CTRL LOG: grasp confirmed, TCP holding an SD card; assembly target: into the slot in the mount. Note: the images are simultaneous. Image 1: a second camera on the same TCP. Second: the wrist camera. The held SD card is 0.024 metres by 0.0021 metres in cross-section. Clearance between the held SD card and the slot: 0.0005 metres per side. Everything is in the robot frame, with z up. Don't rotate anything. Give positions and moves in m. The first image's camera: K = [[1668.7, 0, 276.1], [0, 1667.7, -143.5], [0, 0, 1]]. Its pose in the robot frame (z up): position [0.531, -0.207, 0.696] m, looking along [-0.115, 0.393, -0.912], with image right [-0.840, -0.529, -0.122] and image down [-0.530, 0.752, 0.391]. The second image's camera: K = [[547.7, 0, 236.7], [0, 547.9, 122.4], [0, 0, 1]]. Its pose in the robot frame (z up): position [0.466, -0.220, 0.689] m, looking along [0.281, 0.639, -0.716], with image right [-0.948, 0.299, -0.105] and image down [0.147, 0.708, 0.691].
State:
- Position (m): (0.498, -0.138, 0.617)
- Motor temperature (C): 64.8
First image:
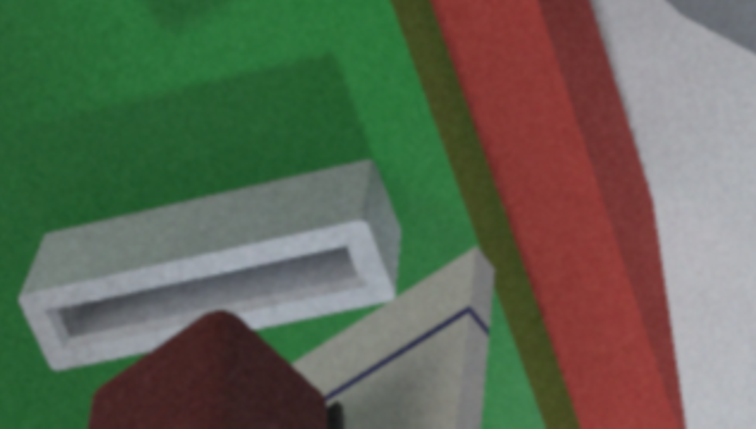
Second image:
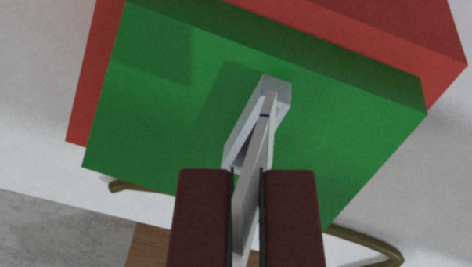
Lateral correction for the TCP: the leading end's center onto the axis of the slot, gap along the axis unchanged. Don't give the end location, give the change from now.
(0.008, 0.011, 0.000)
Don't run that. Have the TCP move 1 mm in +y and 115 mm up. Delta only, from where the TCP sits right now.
(0.000, 0.001, 0.115)
